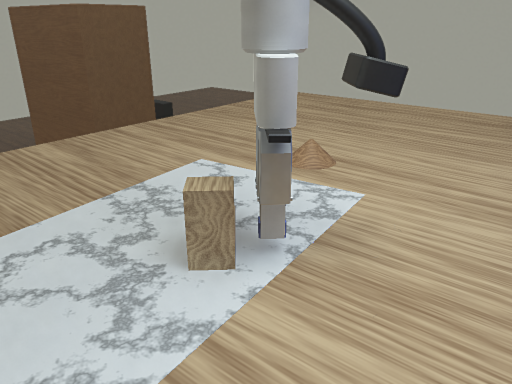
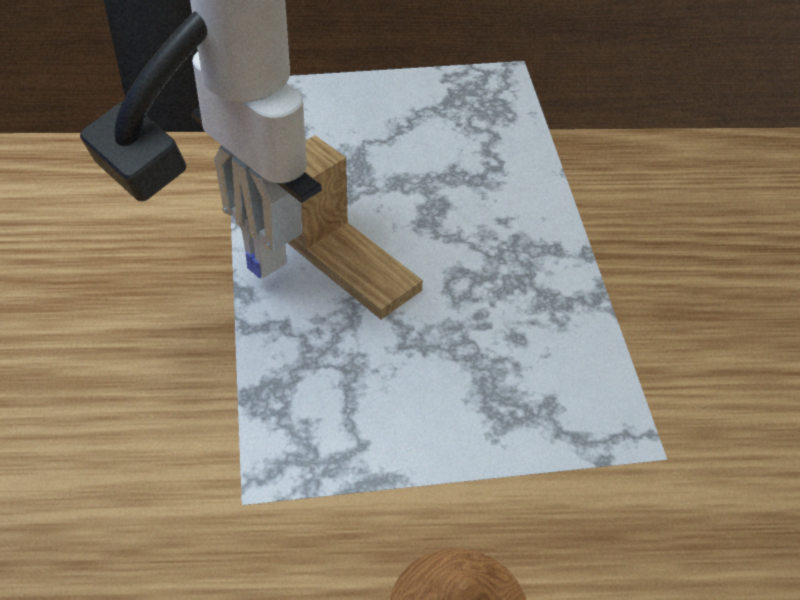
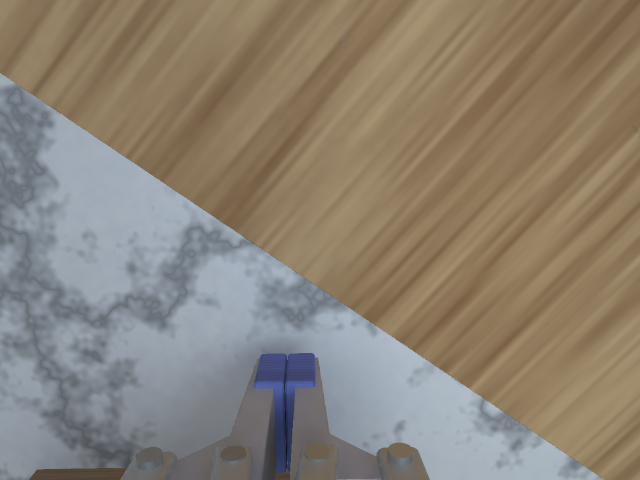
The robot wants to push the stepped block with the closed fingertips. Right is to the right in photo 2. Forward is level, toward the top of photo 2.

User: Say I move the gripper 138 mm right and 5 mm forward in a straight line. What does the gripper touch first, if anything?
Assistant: The stepped block
